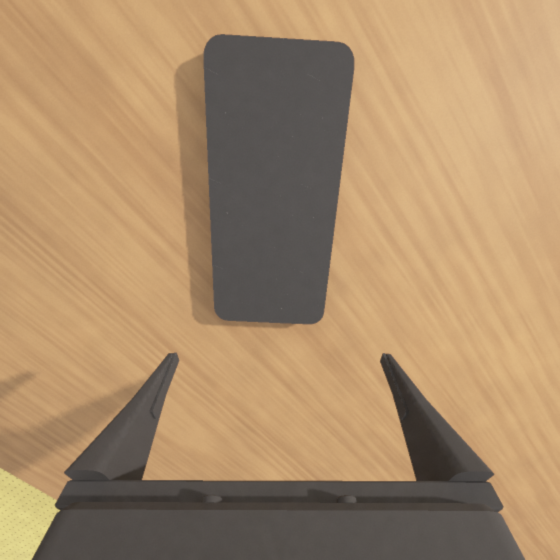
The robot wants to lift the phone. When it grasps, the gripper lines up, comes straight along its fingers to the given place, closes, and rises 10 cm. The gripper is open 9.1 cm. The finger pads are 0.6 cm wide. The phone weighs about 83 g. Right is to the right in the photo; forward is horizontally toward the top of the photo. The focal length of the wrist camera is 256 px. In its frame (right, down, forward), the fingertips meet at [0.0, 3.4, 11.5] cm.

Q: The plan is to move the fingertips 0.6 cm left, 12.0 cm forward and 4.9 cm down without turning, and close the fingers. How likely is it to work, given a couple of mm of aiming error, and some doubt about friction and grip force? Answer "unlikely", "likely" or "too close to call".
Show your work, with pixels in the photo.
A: Open fingertips: [169, 74] and [365, 75]
Their height above the table: 1.8 cm
Way in: clear.
Between the pads: nothing. They close 0.9 cm short of it.
Answer: unlikely

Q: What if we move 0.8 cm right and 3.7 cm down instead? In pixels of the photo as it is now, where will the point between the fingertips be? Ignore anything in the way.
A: [292, 316]

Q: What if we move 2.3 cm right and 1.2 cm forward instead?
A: [333, 333]

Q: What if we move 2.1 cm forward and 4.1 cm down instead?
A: [279, 280]

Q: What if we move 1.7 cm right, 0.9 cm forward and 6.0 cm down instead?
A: [305, 287]

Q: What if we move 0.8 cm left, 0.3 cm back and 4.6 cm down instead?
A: [267, 314]

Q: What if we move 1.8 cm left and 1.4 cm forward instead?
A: [238, 329]

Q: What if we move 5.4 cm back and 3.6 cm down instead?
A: [279, 391]

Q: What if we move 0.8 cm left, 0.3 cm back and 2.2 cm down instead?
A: [264, 334]
